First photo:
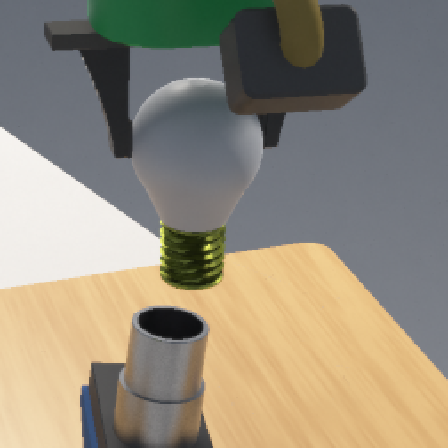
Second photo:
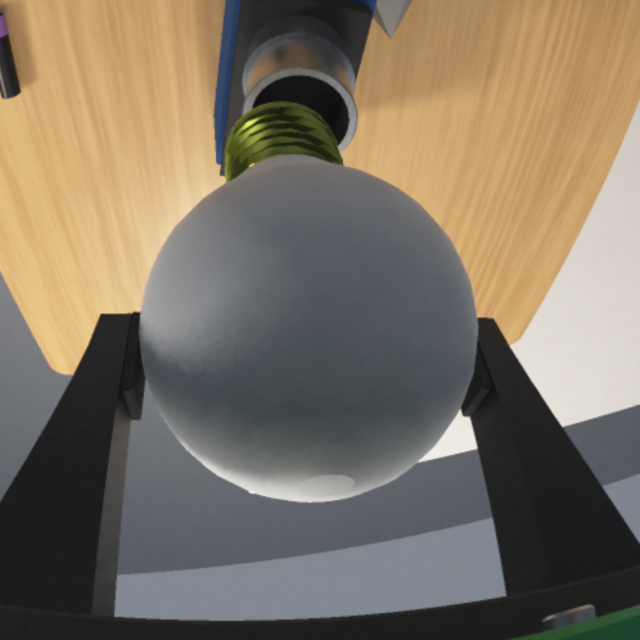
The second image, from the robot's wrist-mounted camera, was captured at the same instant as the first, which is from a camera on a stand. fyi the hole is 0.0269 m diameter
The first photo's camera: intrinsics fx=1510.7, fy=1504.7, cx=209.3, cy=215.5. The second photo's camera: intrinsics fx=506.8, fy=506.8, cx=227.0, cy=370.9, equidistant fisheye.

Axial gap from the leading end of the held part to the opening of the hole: 22.7 mm
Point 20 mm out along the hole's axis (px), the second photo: (300,154)
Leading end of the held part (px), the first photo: (191,276)
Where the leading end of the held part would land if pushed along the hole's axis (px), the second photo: (282,109)
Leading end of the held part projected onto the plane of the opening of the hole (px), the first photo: (184,326)
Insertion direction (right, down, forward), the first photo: [-0.13, 0.91, 0.40]
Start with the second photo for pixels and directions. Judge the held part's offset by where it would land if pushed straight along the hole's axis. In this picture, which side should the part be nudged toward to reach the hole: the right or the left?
It should be nudged toward the right.
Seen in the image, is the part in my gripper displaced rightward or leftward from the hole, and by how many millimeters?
Leftward, 4.8 mm
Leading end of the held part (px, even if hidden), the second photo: (280,148)
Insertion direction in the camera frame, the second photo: [0.10, -0.81, 0.58]
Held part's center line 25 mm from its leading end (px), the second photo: (290,208)
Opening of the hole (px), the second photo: (299,119)
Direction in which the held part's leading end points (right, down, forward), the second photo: [0.00, -0.81, 0.59]
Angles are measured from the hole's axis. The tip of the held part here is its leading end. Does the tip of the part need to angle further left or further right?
Further right
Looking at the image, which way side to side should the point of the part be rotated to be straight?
Right
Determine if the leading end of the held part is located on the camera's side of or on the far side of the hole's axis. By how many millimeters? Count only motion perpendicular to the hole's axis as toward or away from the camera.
3.2 mm to the camera's side
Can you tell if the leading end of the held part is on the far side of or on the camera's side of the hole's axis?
Camera's side
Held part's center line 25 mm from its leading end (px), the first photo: (193,219)
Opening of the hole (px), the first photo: (170,323)
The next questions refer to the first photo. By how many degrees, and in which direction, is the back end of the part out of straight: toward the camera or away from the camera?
2.2°, toward the camera
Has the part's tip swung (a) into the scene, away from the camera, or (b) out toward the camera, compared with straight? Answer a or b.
a
